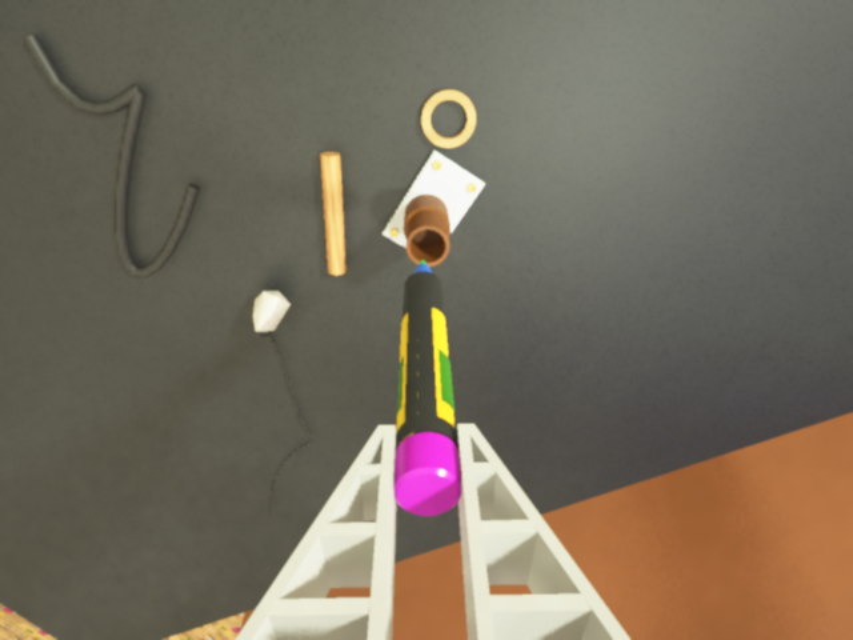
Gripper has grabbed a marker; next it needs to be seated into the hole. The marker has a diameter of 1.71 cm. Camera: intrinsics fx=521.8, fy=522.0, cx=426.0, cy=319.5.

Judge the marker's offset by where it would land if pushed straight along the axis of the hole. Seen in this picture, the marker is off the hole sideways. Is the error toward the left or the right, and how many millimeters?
Toward the left, 2.9 mm

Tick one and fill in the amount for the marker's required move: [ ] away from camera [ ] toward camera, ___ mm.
Away from camera, 2.8 mm
